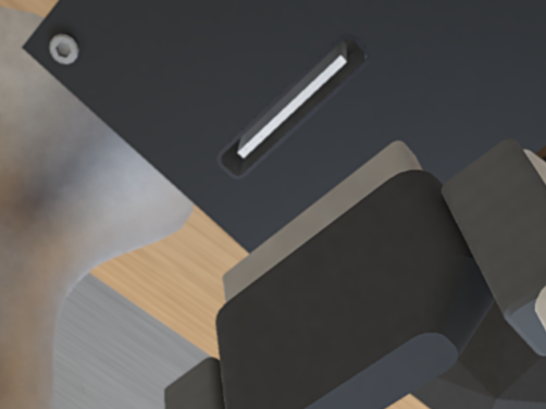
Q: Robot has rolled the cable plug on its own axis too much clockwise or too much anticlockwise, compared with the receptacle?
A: clockwise
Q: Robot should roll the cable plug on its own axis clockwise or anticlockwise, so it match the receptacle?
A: anticlockwise
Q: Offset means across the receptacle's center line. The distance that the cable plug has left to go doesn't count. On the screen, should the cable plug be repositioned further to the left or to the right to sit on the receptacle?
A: It should be repositioned further to the left.
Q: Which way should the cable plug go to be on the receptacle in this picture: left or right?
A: left
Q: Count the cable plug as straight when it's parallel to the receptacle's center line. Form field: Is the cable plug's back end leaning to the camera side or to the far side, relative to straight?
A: The back end leans 4.4° to the far side.
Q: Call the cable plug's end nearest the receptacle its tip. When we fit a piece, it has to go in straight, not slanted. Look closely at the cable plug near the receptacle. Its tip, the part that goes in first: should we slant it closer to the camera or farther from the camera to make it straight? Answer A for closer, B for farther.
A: B
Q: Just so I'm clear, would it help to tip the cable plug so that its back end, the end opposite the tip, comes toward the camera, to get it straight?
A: Yes
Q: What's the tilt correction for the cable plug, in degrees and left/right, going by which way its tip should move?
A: 10.8° right
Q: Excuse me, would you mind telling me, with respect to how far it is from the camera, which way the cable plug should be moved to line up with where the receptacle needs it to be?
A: Farther from the camera
